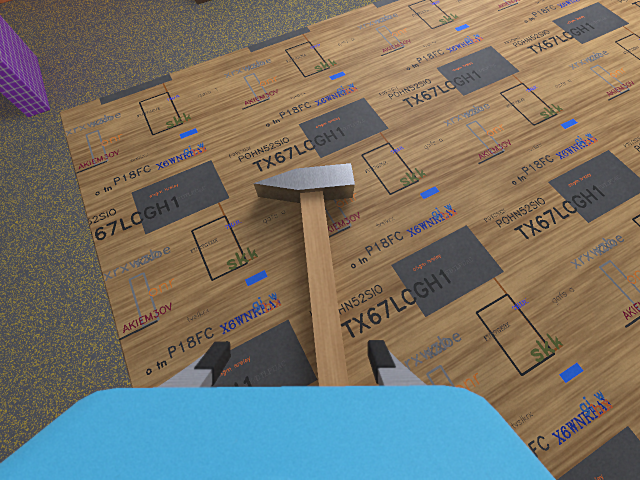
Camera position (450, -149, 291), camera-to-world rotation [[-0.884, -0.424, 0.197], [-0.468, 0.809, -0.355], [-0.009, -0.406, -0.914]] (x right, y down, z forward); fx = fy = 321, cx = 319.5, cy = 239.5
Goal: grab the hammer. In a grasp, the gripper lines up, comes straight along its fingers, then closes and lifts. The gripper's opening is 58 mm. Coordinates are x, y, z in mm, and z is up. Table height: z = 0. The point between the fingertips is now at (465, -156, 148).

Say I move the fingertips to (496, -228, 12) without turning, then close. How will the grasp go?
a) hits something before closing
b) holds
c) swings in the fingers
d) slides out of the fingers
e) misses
c
